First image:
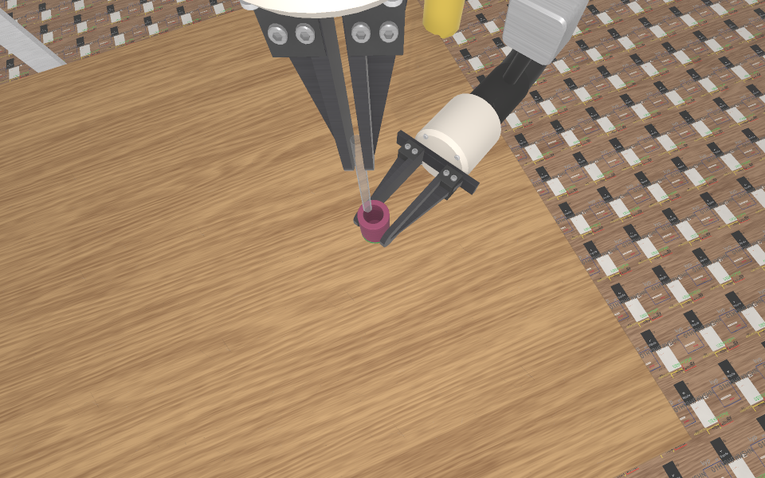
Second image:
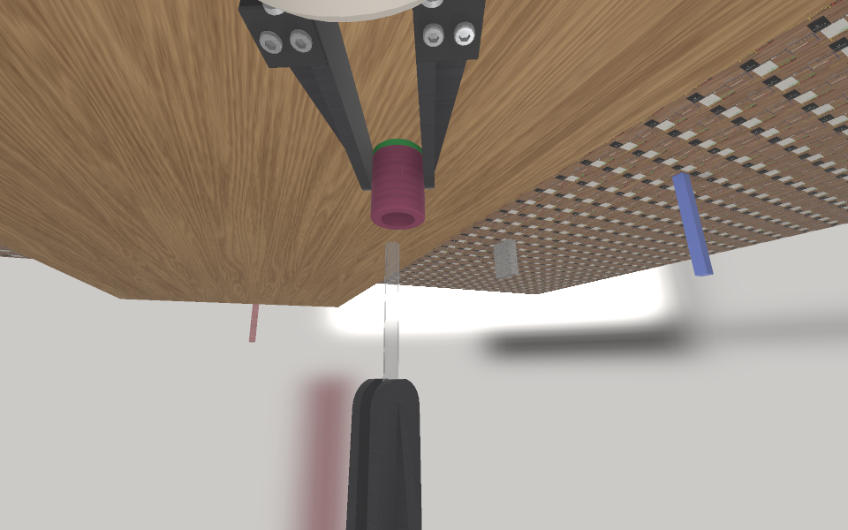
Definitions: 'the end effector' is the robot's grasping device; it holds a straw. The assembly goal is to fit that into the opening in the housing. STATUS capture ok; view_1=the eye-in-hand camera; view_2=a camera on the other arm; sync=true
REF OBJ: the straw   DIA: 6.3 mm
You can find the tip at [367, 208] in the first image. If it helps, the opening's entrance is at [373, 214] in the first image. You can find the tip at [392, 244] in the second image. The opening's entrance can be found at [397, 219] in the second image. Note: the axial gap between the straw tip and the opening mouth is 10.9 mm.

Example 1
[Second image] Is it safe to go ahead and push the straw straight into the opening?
Yes. It's lined up and straight, so guide it straight in.
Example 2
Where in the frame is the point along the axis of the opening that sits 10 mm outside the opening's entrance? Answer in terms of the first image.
[372, 208]
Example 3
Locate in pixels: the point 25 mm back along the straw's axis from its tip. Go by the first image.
[364, 192]
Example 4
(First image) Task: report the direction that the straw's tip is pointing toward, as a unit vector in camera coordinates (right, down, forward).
[0.02, 0.33, 0.94]
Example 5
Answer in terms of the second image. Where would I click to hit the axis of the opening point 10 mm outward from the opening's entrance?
[397, 240]
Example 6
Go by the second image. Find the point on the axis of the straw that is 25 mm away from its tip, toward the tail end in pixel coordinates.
[391, 298]
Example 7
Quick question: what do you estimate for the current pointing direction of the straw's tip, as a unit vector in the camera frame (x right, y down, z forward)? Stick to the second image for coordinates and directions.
[-0.02, -0.96, 0.28]
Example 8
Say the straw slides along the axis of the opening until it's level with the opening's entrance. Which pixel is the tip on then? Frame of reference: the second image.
[392, 222]
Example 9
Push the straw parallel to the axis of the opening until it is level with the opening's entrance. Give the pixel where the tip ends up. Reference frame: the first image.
[368, 214]
